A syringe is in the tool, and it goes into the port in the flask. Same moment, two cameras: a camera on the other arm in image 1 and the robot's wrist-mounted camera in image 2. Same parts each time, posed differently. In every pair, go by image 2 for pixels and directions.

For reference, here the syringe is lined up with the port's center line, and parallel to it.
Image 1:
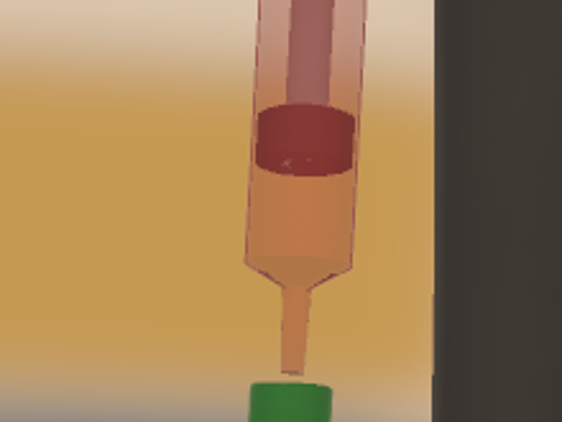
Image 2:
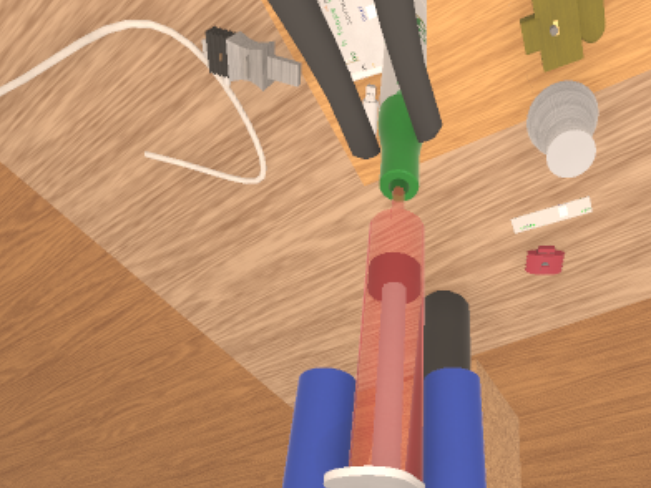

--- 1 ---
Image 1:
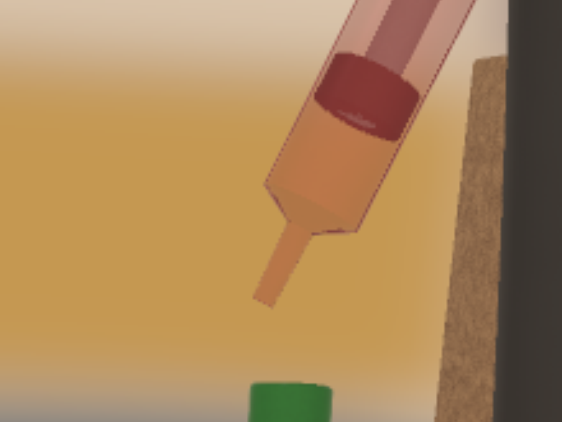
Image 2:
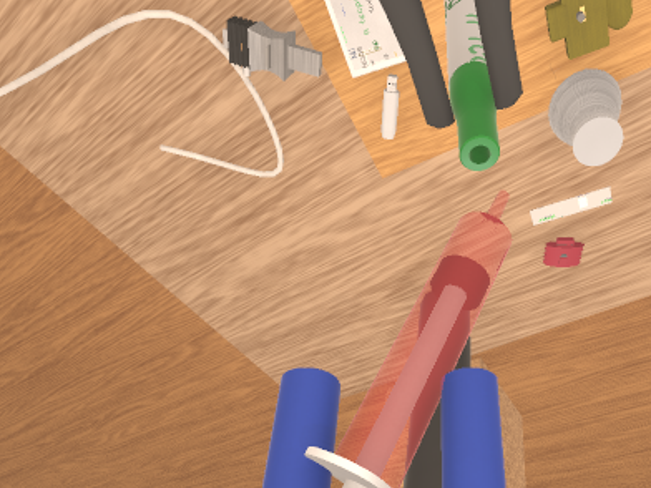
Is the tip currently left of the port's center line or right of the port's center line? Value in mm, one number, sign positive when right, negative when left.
5.2
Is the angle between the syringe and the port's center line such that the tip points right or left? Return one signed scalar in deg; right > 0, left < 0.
25
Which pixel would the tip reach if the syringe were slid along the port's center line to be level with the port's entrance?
(500, 165)

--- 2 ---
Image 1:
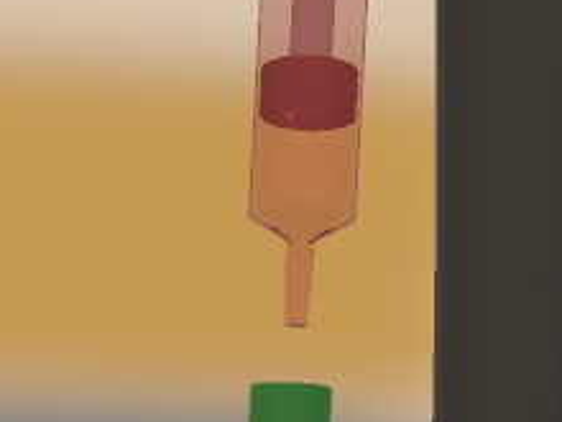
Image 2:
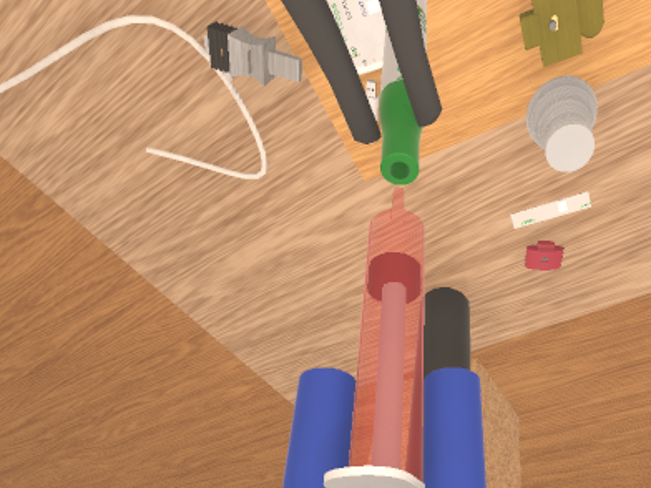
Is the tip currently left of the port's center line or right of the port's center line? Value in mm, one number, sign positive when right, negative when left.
0.0
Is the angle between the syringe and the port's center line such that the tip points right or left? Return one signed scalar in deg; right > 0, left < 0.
0
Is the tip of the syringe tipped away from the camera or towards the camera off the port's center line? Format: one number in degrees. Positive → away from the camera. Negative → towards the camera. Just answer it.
0
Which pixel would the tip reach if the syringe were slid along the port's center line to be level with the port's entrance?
(399, 171)
